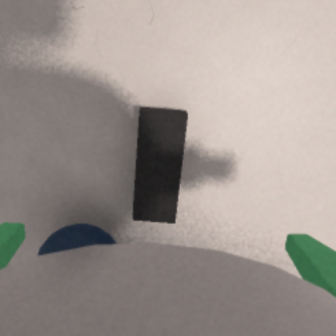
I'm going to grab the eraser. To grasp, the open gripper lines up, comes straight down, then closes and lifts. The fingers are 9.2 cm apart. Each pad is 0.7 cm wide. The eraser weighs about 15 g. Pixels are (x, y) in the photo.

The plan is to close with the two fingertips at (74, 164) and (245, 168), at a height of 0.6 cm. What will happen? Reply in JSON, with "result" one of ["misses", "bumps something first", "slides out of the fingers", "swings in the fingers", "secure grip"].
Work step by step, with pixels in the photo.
Way in: clear.
The fingers overlap it by 0.7 cm from their tips.
Width at the pads: 2.3 cm
Once gripped, the pads press on it head-on.
Weight: about 15 g
Center of mass: (158, 166), 0.0 cm horizontally from the middle of where it's gripped
The pads can hold that.
Answer: {"result": "secure grip"}
